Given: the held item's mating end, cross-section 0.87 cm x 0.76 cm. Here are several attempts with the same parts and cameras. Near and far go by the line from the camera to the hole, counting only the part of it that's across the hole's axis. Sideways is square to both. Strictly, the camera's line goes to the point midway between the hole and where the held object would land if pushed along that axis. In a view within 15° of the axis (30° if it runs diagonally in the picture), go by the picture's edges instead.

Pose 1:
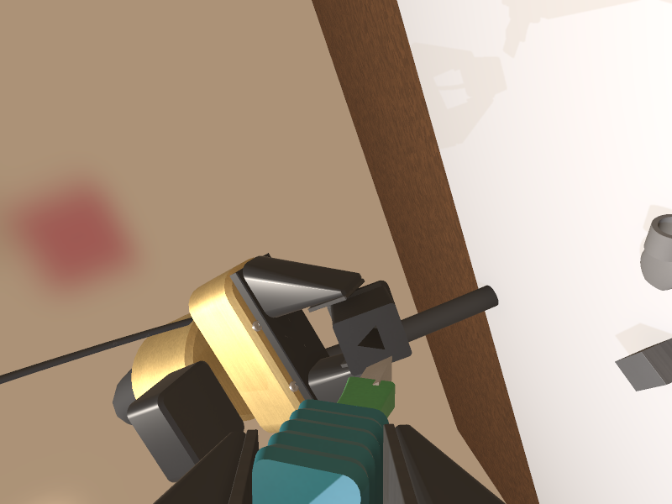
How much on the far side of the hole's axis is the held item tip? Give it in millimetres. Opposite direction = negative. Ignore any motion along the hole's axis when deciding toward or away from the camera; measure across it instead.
-5.6
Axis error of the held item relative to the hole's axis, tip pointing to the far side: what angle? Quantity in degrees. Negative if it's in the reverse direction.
+16
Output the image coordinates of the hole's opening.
(372, 340)
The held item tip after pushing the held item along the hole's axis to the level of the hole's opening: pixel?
(370, 326)

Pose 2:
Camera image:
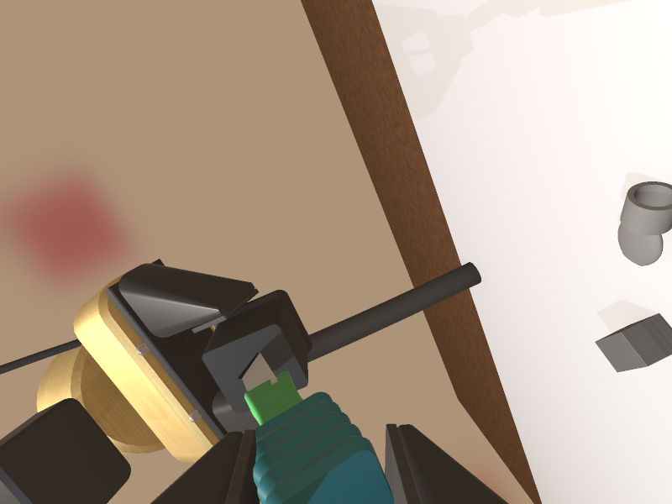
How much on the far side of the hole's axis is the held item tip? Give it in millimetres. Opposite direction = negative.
-1.8
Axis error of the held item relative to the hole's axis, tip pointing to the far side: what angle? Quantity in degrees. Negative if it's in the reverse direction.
+16
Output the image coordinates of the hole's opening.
(256, 370)
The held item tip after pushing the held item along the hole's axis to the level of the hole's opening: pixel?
(257, 365)

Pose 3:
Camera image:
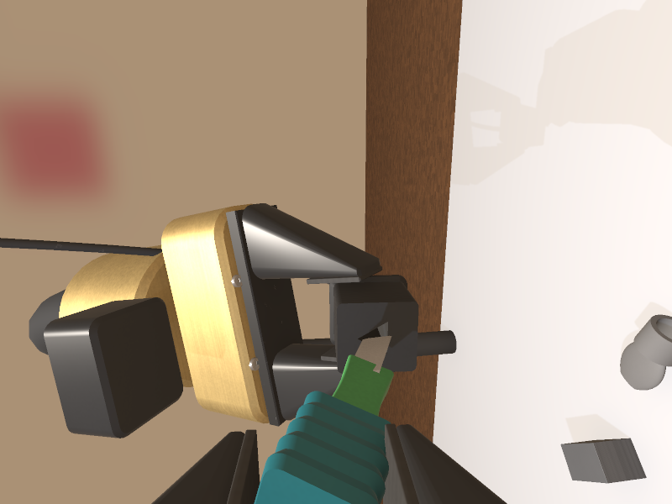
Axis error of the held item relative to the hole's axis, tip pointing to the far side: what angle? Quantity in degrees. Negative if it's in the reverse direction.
+8
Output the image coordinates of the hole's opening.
(377, 338)
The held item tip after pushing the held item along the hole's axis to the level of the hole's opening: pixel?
(378, 338)

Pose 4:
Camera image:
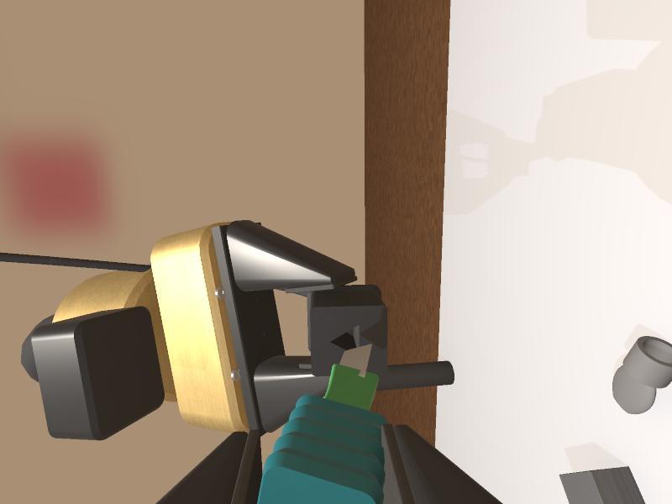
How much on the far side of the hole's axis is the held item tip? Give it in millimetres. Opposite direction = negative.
+1.5
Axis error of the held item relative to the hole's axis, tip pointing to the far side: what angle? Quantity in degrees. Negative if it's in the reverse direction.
+3
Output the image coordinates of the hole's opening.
(349, 341)
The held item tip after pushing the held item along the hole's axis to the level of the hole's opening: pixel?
(358, 343)

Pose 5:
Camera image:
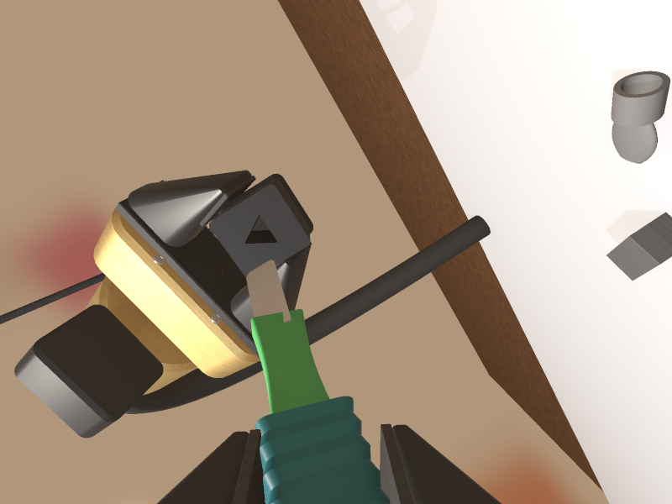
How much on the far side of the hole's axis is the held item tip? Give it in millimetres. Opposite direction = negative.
+3.3
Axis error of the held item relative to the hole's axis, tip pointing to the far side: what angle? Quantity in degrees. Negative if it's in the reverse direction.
-17
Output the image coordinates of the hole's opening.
(260, 233)
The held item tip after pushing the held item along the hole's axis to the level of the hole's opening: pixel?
(270, 248)

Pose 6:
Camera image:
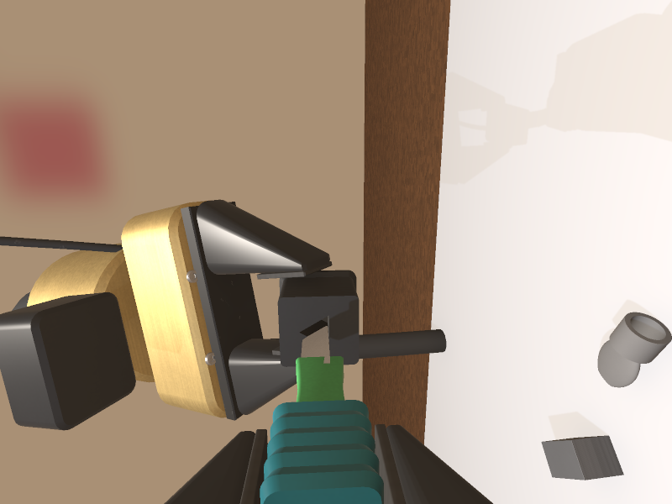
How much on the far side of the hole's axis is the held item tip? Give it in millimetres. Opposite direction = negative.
0.0
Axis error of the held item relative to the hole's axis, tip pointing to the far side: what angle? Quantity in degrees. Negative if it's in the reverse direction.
0
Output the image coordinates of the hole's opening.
(319, 331)
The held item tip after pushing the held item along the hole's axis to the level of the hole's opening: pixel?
(319, 331)

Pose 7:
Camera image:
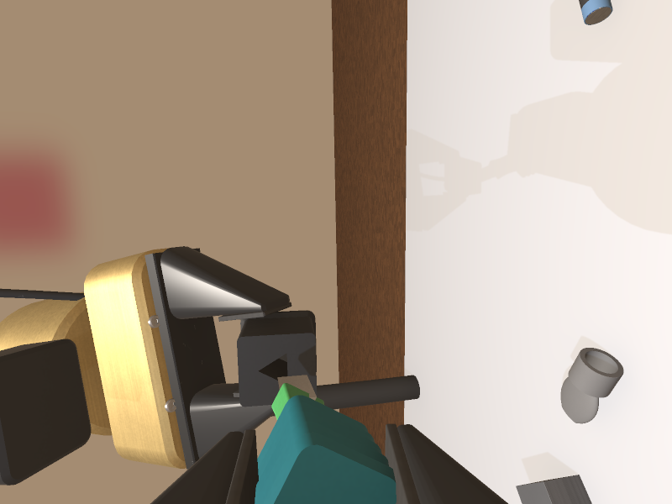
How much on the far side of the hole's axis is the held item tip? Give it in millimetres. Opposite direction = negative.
+0.7
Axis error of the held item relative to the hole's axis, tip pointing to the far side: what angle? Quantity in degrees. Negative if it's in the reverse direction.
+8
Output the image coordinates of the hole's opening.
(277, 369)
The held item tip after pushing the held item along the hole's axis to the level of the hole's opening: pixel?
(291, 371)

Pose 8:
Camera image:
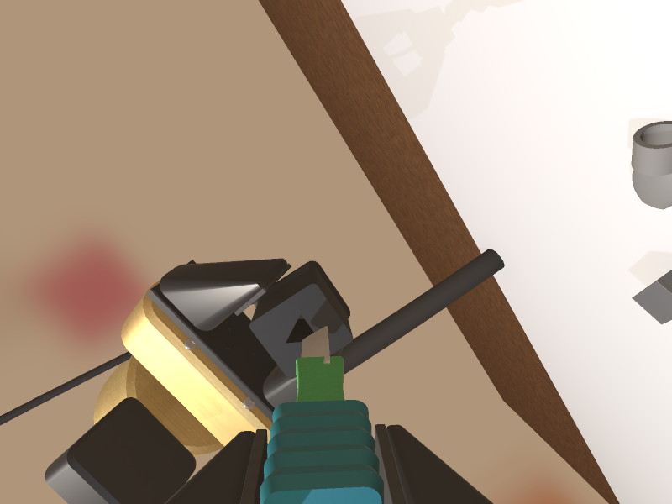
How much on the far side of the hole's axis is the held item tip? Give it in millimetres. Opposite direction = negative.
-0.3
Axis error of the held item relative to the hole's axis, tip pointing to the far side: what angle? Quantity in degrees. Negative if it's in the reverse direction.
-1
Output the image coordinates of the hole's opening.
(302, 332)
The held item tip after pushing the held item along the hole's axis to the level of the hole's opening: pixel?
(318, 331)
